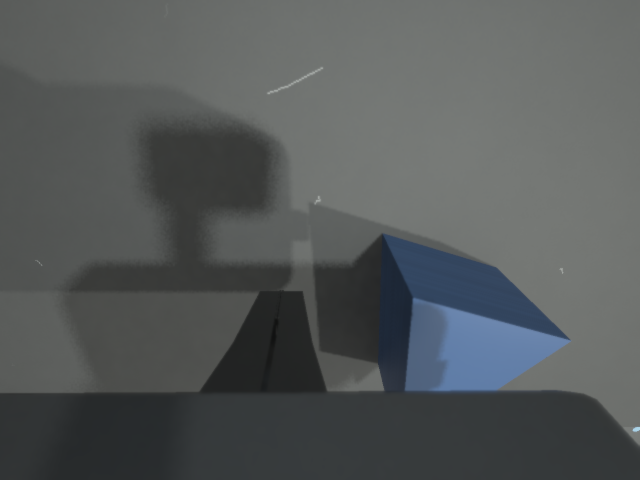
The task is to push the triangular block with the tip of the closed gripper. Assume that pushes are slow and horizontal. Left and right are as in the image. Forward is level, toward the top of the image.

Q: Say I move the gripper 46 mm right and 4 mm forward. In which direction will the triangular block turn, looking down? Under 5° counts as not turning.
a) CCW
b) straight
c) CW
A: c

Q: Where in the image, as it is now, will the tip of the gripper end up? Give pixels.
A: [420, 292]

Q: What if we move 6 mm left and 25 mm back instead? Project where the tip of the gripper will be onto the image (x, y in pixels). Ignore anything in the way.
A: [270, 357]

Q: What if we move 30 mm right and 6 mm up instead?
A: [373, 314]

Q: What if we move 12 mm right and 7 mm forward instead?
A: [317, 285]

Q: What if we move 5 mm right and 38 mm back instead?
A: [299, 381]
